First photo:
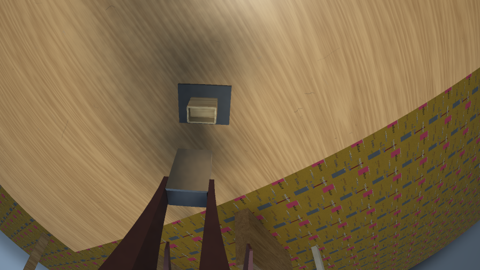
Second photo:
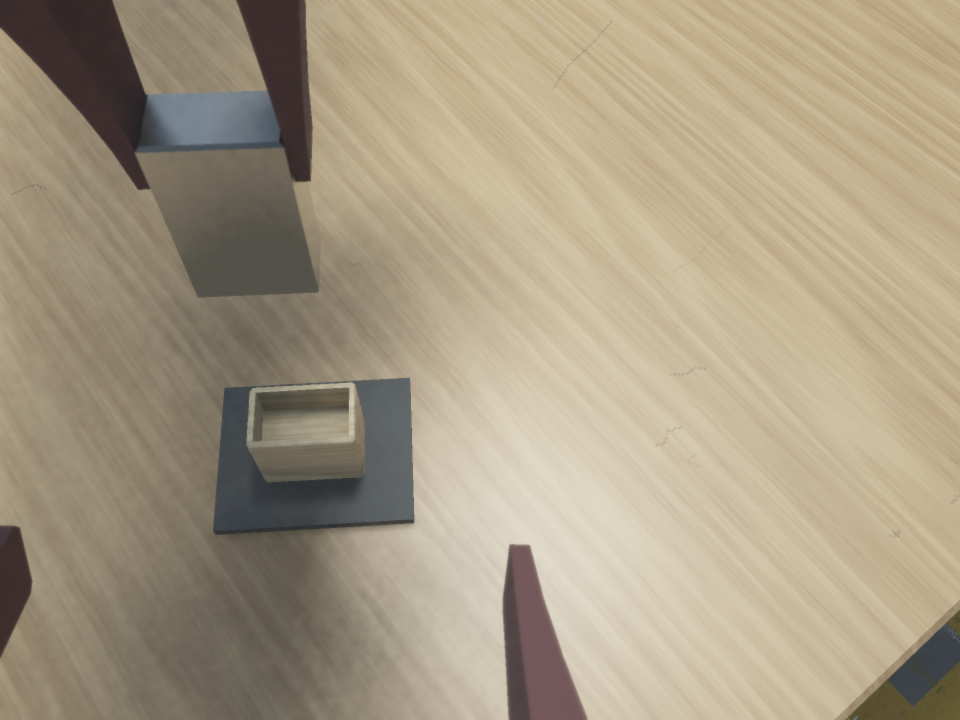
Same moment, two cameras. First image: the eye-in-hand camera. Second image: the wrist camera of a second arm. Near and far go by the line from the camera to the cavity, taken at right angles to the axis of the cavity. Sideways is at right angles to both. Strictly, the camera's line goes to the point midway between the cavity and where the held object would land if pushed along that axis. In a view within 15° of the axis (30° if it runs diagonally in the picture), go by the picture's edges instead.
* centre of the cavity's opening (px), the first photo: (201,115)
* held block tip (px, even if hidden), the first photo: (195,156)
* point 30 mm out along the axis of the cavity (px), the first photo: (197,130)
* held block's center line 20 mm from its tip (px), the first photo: (191,173)
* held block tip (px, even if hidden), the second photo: (261,270)
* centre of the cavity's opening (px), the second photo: (301,414)
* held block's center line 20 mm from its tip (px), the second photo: (241,209)
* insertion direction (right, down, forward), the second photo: [0.00, 0.49, 0.87]
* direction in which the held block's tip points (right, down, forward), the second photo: [-0.01, 0.52, 0.86]
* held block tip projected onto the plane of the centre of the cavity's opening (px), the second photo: (312,413)
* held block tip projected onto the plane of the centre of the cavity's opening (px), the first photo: (204,115)

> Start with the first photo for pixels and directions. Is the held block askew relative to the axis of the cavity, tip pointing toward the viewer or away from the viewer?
away

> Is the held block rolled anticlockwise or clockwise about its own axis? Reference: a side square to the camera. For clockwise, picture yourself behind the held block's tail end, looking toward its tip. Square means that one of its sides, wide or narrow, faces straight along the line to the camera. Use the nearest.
anticlockwise

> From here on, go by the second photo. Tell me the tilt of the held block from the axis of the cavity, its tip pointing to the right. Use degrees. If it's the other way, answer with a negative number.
-1

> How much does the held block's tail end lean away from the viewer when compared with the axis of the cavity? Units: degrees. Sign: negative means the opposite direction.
1

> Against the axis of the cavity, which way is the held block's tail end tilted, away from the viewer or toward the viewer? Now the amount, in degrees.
1 degree away
